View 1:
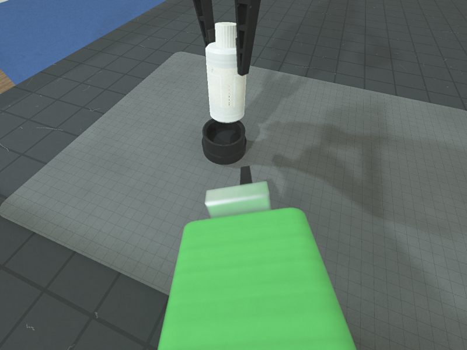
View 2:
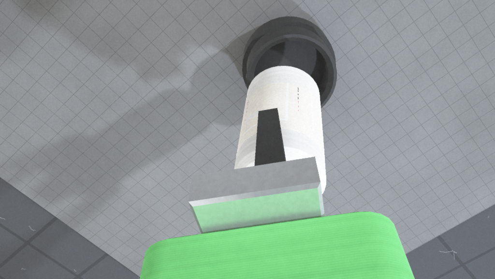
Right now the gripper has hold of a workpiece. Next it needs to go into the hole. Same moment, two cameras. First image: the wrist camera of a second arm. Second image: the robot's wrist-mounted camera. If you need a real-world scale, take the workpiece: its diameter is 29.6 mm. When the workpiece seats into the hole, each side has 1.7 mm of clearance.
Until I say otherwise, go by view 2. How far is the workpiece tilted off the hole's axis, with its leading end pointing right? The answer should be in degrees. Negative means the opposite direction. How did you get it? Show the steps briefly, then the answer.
Leading end at (283, 95)
20 mm back along its center line: (281, 124)
If it were straight, that would be at (286, 116)
The difference has a component of 6.8 px left
At about 2.69 px/mm, that's 6.8 / 2.69 = 2.5 mm
Its rear end leans asin(2.5 / 20) = 7° that way, so its leading end points right
Answer: 7
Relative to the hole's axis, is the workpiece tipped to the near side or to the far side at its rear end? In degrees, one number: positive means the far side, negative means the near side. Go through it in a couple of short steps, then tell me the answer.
Leading end at (283, 95)
20 mm back along its center line: (281, 124)
If it were straight, that would be at (286, 116)
The difference has a component of 7.0 px to the far side
At about 2.41 px/mm, that's 7.0 / 2.41 = 2.9 mm
Its rear end leans asin(2.9 / 20) = 8° that way, so its leading end points to the near side
Answer: 8
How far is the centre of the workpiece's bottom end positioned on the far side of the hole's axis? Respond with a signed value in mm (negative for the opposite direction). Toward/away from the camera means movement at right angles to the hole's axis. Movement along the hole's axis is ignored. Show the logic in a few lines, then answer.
View 2: leading end at (283, 95), hole at (291, 79)
View 1: leading end at (227, 115), hole at (223, 130)
Let g be the gap along the axis, d the offset away from view 2's camera, and s the offset to the right in view 2
s ≈ -4.9 mm
In view 2 it looks 5.5 mm out along the axis: 0.36 g + 0.93 d + 0.03 s = 5.5
In view 1 it looks 12.5 mm out along the axis: 0.73 g + 0.53 d - 0.43 s = 12.5
Solving: g = 13.7 mm, d = 0.8 mm
Answer: 0.8
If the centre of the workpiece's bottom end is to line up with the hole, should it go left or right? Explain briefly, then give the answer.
Leading end at (283, 95), hole at (291, 79)
Gap along the axis ≈ 13.6 mm
Pushed straight in, it lands at (280, 83)
Its miss has a component of 11.2 px left
Scale that way ≈ 2.29 px/mm
Offset = 11.2 / 2.29 = 4.9 mm
Answer: right
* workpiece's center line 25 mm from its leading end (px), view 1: (226, 86)
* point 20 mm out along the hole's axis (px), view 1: (223, 112)
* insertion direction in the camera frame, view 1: [-0.02, 0.57, 0.82]
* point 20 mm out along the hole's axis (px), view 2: (295, 97)
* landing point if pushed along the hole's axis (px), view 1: (227, 127)
